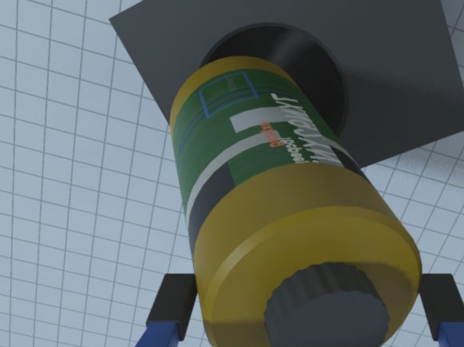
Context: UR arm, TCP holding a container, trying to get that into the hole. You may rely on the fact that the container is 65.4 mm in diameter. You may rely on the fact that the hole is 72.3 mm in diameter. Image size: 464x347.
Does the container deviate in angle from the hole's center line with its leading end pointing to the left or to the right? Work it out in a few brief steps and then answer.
Leading end at [239, 122]
50 mm back along its center line: [261, 172]
If it were straight, that would be at [225, 166]
The difference has a component of 35.8 px to the right
At about 2.51 px/mm, that's 35.8 / 2.51 = 14.3 mm
Its tail end leans asin(14.3 / 50) = 17° that way, so its leading end points to the left
Answer: left

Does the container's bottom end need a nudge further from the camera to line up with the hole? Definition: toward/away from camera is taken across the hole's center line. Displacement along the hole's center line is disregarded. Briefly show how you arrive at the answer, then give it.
Leading end at [239, 122], hole at [271, 103]
Gap along the axis ≈ 11.1 mm
Pushed straight in, it lands at [242, 115]
Its miss has a component of 19.4 px further from the camera
Scale that way ≈ 1.94 px/mm
Offset = 19.4 / 1.94 = 10.0 mm
Answer: no
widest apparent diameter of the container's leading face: 128 px
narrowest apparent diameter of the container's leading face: 118 px
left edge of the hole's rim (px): [199, 82]
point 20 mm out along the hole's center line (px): [269, 117]
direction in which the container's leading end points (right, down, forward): [-0.28, -0.55, 0.79]
